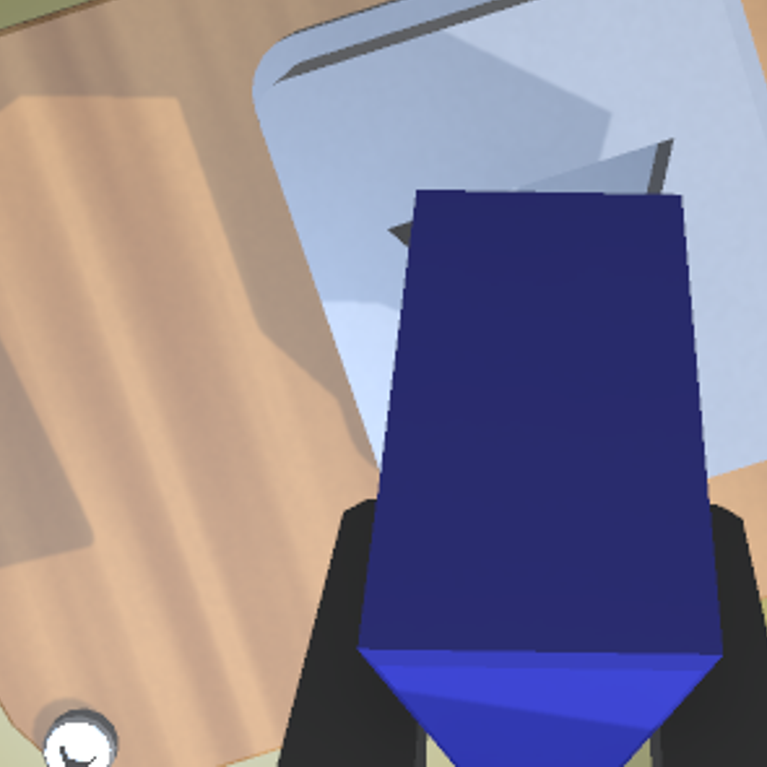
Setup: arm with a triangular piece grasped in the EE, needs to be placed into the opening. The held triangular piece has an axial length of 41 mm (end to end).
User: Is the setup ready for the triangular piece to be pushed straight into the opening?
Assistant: Not yet. Tilt the triangular piece's tail end 22° toward the top of the picture, pivoting on its leading end. Roll it 19° anticlockwise, as seen from its tail end. Shift the triangular piece 1.6 mm toward the bottom of the picture. Then push it straight in.
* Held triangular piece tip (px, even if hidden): (548, 251)
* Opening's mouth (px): (556, 264)
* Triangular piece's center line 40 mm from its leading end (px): (539, 718)
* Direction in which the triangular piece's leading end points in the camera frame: [0.00, -0.51, 0.86]
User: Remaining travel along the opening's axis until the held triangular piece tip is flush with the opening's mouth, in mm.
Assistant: Unclear when looking along the axis: probably 0 to 15 mm. A side view would help.
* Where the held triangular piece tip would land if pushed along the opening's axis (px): (547, 240)
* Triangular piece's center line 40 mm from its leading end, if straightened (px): (554, 433)
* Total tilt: 22°
